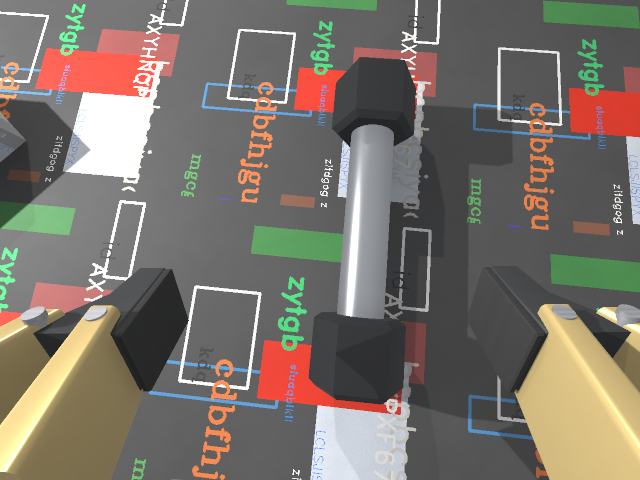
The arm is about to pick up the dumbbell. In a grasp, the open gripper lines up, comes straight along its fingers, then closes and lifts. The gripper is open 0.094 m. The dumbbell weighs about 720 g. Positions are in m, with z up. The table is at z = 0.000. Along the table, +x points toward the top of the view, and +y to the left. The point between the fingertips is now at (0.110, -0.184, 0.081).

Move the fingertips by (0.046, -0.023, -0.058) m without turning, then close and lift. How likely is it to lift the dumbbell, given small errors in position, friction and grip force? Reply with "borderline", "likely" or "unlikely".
likely

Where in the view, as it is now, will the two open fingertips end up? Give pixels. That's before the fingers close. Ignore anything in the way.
(281, 207) and (456, 206)

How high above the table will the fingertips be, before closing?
0.023 m

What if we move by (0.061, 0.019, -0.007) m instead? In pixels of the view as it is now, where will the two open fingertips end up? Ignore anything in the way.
(153, 134) and (399, 130)

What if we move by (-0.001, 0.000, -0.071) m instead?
(242, 295) and (411, 294)

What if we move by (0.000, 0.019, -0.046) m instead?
(188, 294) and (385, 293)
